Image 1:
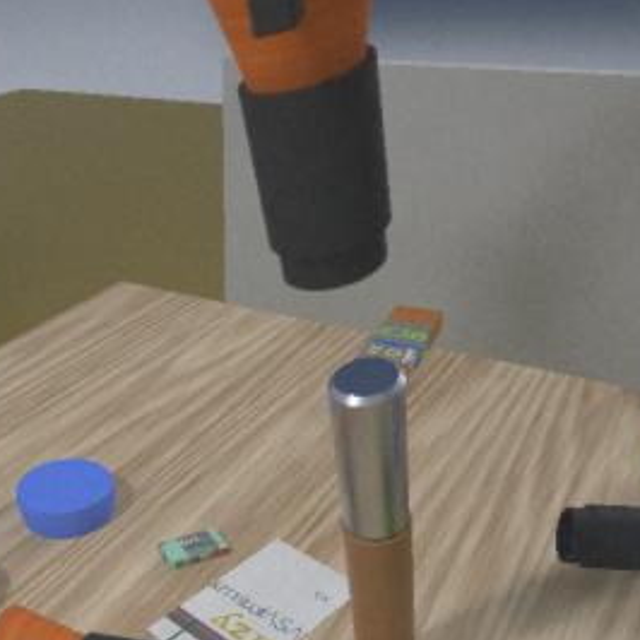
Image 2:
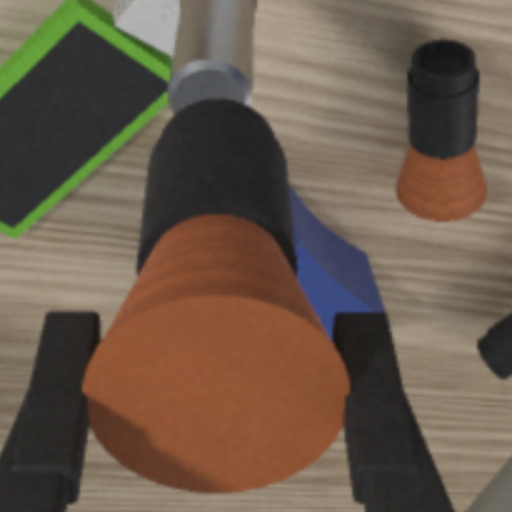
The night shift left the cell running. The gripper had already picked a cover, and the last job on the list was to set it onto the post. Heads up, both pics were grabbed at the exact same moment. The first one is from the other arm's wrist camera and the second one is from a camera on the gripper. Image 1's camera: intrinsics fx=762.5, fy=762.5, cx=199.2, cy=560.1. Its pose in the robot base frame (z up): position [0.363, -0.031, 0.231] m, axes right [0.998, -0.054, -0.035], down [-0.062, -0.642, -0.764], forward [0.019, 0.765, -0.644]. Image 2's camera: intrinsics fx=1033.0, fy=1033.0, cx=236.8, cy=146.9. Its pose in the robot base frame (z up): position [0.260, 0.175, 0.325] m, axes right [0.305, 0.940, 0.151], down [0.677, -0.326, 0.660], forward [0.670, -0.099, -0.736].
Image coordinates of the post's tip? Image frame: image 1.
[365, 376]

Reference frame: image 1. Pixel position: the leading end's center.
[334, 264]

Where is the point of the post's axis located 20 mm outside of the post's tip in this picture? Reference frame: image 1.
[360, 307]

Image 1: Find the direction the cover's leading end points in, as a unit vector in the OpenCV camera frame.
[0.26, 0.68, 0.68]

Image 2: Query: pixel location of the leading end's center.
[217, 150]

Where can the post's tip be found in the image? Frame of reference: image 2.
[209, 100]

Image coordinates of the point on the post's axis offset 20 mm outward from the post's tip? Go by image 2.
[205, 147]

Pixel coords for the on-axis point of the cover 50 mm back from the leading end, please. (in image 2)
[217, 303]

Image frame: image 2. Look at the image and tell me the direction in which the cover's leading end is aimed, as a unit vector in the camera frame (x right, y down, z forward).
[-0.01, -0.51, 0.86]

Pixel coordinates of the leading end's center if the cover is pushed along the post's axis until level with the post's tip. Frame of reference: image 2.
[222, 79]

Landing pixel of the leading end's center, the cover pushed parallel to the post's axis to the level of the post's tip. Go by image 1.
[344, 370]

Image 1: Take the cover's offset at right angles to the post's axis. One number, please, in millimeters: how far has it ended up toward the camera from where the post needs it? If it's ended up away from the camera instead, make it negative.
-4.1 mm

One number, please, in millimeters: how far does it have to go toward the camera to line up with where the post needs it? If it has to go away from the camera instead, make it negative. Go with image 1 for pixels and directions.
+4.1 mm

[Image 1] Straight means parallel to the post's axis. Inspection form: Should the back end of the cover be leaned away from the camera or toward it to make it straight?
The back end should be leaned 2.6° toward the camera.

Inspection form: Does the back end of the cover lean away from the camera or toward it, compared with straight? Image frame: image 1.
The back end leans 2.6° away from the camera.

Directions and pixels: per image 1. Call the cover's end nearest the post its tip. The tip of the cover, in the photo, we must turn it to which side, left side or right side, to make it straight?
left

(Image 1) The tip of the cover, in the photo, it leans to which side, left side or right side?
right

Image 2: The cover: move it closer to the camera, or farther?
Farther

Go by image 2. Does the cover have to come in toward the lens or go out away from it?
out
